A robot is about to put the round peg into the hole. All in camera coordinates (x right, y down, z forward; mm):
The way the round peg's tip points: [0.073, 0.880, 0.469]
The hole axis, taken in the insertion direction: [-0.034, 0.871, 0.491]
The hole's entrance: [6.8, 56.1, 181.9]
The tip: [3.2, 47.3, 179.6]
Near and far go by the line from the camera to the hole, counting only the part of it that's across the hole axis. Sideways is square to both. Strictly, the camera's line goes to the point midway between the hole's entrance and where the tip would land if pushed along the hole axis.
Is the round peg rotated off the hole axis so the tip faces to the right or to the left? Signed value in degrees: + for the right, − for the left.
6

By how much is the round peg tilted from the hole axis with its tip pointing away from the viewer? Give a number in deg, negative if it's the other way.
-1

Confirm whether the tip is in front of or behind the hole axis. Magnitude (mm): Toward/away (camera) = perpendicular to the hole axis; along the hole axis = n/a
2 mm behind

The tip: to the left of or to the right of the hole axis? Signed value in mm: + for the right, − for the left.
-4
